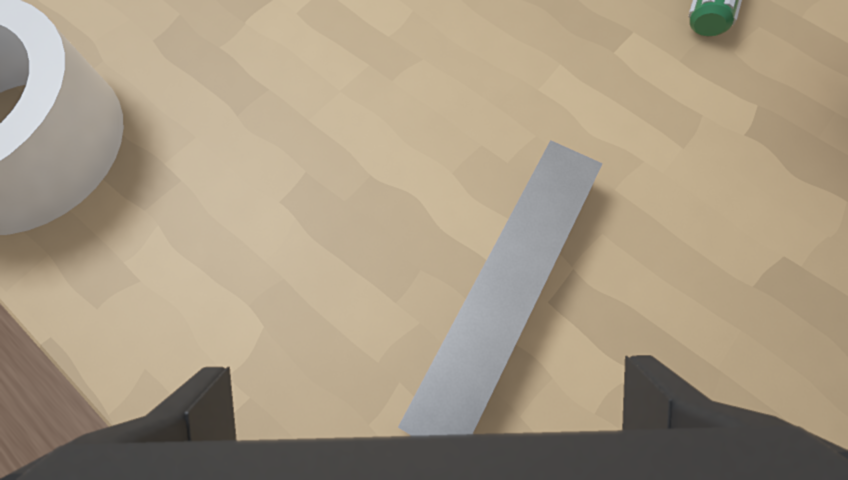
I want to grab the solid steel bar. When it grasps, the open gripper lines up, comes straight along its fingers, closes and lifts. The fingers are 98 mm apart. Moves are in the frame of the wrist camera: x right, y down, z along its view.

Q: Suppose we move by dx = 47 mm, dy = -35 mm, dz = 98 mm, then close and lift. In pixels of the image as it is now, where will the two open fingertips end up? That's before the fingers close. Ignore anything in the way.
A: (421, 253) and (644, 247)

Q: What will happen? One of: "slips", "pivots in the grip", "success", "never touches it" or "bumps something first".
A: slips
